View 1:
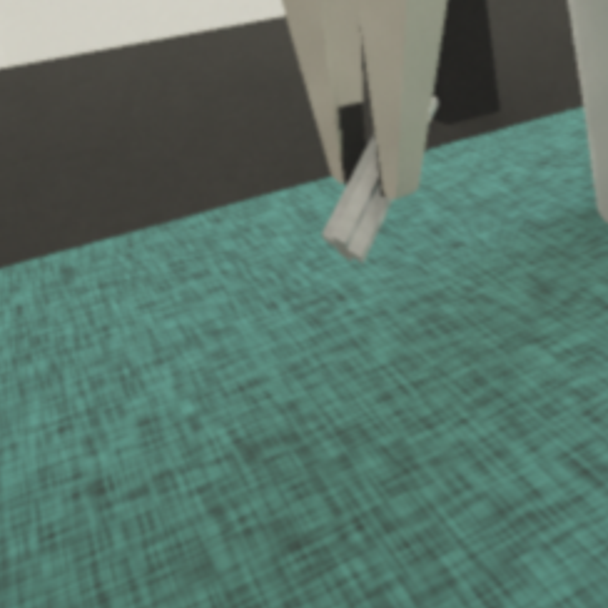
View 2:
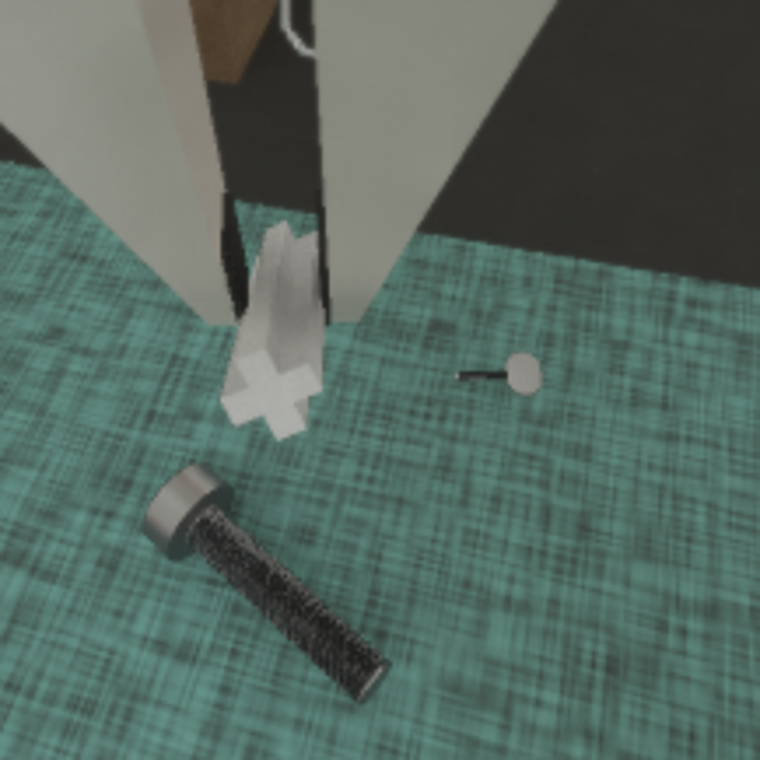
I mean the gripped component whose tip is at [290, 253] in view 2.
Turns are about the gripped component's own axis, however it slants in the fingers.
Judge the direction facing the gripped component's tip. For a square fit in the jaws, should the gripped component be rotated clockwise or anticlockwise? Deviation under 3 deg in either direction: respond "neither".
Anticlockwise

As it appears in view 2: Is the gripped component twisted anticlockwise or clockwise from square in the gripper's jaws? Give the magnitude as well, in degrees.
Anticlockwise, 22 deg
